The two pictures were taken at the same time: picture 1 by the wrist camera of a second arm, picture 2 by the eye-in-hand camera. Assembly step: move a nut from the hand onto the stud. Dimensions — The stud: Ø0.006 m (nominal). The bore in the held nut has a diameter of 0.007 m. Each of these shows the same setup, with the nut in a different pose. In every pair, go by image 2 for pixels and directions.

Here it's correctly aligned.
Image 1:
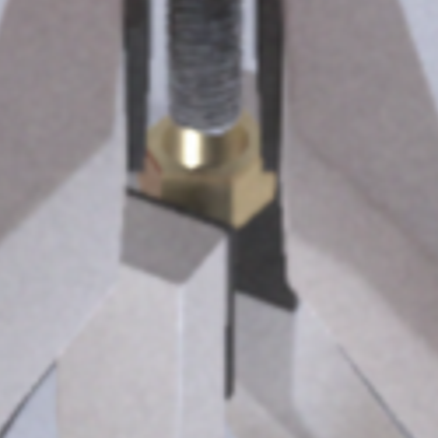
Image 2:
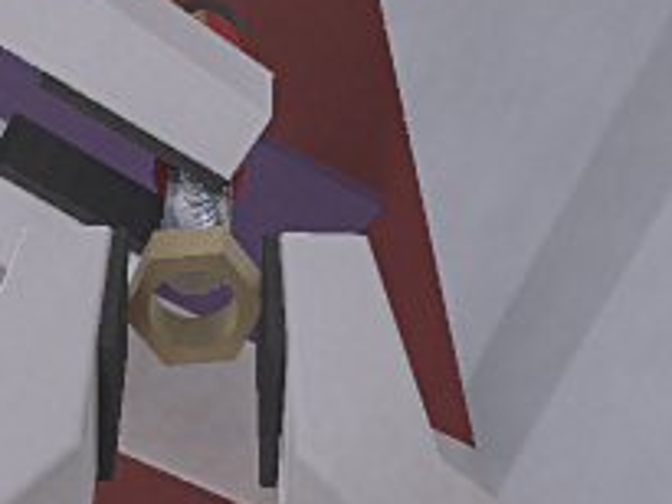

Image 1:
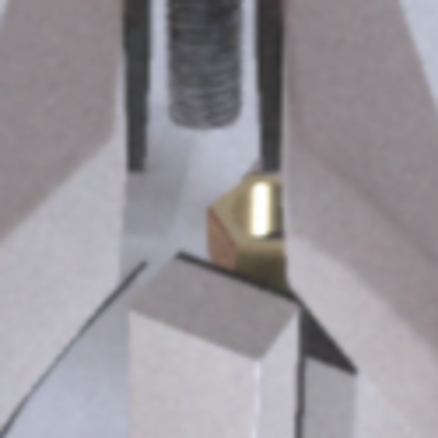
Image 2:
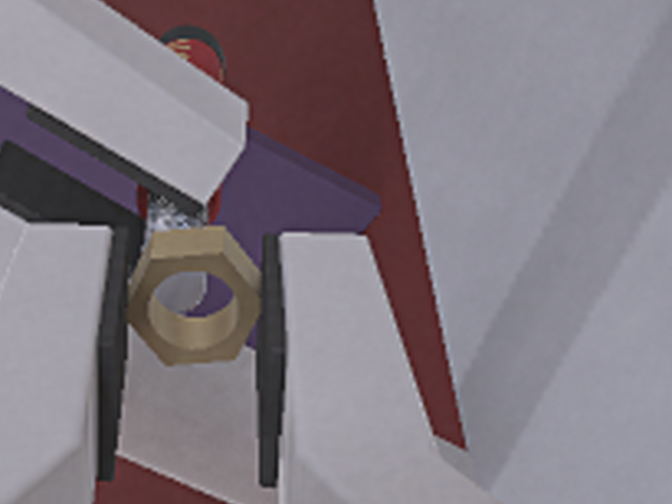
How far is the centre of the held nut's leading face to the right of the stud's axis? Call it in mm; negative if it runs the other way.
1.8

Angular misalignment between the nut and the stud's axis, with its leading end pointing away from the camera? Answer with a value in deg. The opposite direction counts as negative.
0
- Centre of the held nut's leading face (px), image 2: [194, 280]

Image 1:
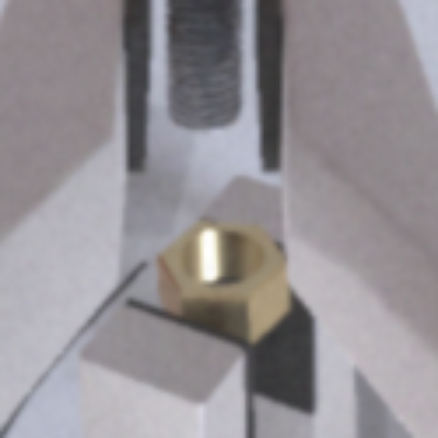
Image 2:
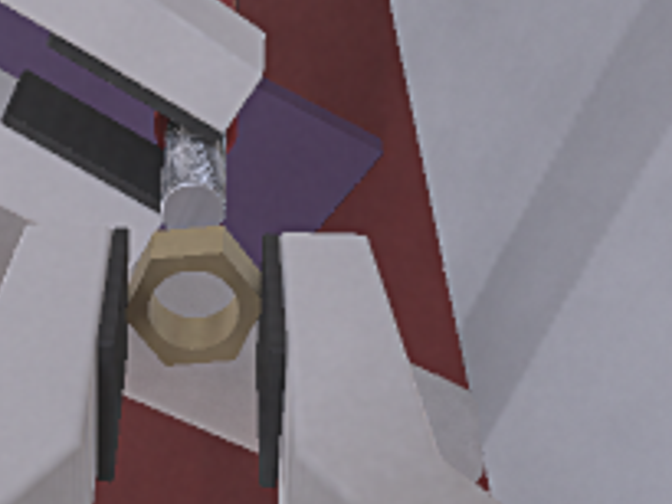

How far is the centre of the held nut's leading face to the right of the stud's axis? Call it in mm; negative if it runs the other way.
0.4

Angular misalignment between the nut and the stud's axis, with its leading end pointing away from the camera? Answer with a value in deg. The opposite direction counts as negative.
2
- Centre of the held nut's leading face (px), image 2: [194, 280]

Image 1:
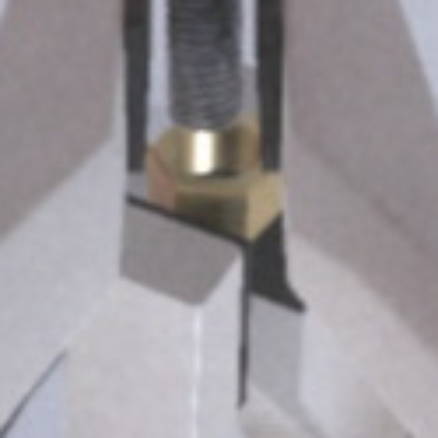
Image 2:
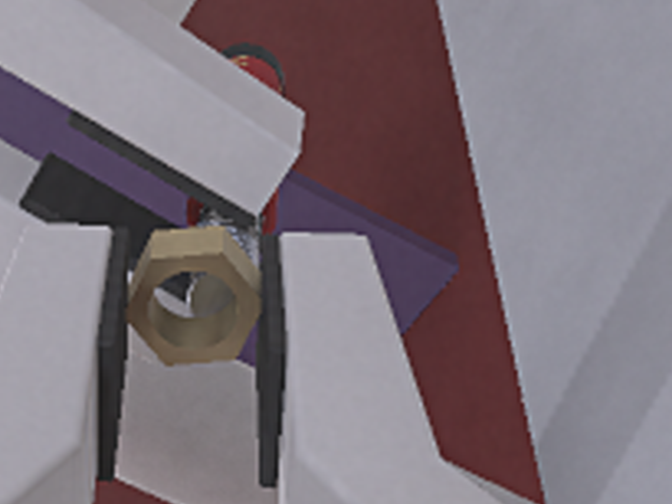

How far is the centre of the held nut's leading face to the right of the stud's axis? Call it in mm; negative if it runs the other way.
-2.4

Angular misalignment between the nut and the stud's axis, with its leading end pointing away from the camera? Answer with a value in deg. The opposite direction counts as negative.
-2
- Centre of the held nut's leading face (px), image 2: [194, 280]

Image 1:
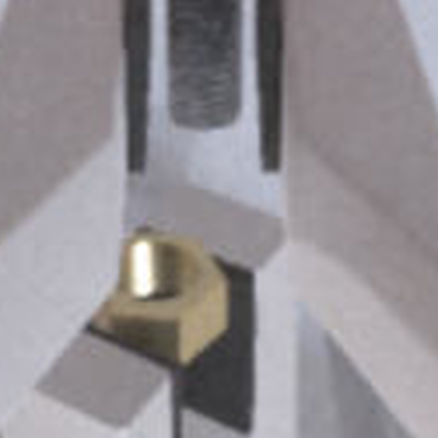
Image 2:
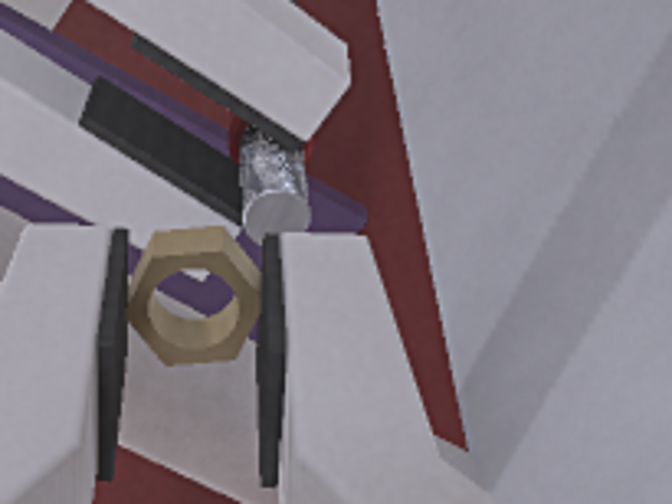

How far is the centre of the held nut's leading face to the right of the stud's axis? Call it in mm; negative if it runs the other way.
-6.9

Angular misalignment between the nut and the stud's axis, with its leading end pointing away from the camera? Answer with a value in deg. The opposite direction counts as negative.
1
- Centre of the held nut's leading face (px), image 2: [194, 280]

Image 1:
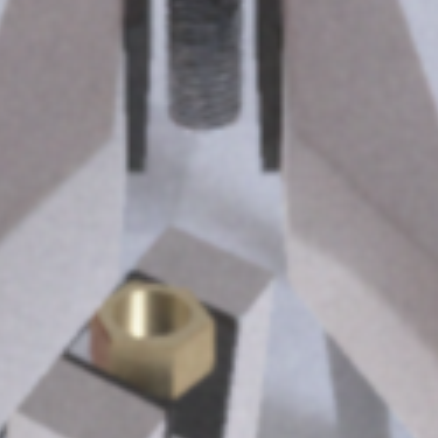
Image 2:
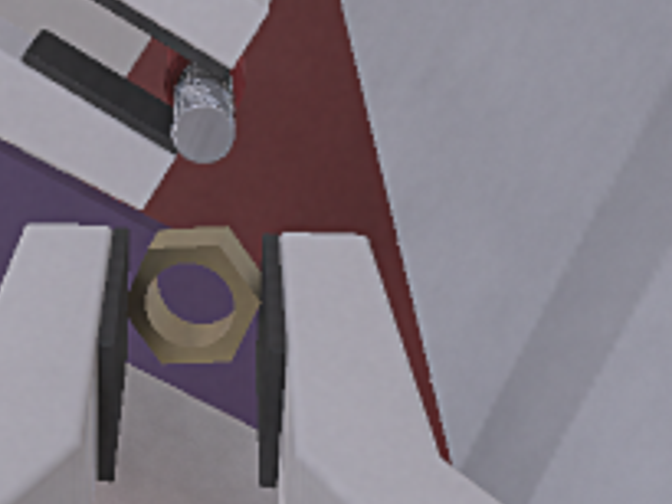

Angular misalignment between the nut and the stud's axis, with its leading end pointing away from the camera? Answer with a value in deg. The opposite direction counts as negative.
2
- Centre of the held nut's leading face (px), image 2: [200, 284]
